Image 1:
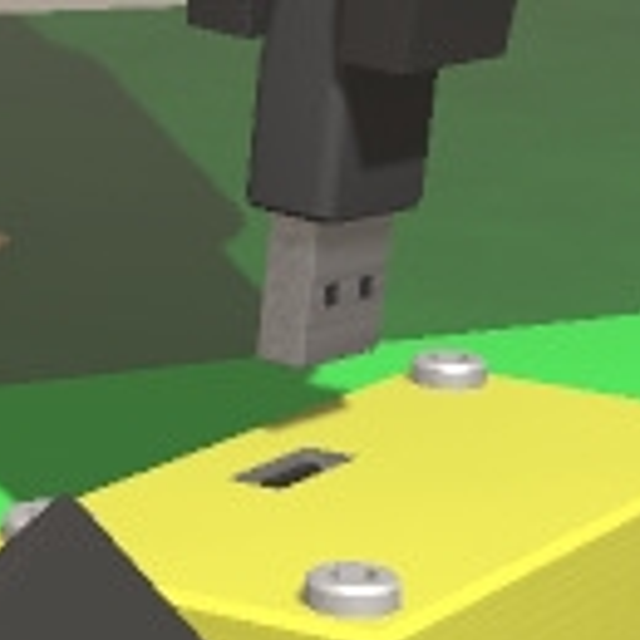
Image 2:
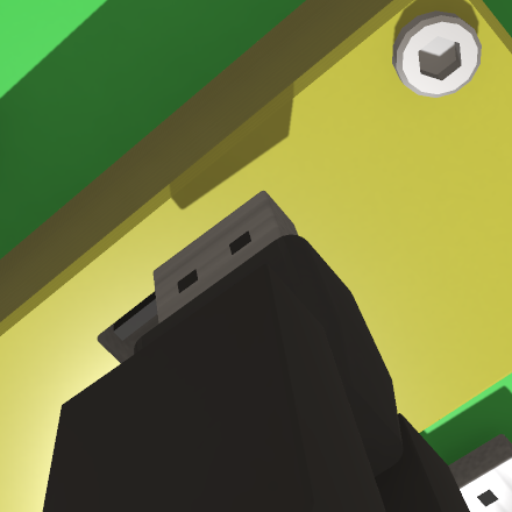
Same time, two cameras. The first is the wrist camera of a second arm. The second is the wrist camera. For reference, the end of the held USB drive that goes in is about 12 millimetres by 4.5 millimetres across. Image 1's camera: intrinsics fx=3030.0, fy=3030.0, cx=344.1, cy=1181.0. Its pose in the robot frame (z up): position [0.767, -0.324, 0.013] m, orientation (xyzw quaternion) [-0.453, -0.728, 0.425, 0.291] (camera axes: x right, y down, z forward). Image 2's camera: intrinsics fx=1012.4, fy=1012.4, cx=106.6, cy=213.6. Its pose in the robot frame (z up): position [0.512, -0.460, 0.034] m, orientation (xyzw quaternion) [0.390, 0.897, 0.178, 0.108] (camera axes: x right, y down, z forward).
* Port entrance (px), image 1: (293, 467)
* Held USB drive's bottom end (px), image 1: (317, 354)
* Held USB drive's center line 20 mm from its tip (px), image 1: (345, 103)
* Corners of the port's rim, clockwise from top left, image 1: (225, 479), (305, 446), (359, 456), (280, 489)
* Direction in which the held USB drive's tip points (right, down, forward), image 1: [-0.12, 0.87, 0.47]
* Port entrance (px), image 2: (160, 318)
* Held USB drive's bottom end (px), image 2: (222, 248)
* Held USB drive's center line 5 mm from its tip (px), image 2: (229, 276)
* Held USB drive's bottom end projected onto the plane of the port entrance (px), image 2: (218, 217)
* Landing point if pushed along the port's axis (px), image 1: (315, 432)
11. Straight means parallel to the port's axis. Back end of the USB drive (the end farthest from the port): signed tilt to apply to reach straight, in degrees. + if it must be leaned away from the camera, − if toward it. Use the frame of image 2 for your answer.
-2.0°
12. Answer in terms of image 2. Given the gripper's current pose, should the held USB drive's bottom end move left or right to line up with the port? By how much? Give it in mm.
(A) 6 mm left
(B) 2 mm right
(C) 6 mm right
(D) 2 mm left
A
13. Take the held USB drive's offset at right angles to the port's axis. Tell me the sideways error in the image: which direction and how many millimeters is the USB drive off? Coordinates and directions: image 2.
Right, 6 mm
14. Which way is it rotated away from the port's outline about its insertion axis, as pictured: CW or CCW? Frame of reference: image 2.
CW
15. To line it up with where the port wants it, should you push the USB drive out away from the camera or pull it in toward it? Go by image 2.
Push out
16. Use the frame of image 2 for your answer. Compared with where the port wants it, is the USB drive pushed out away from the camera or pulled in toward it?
Pulled in
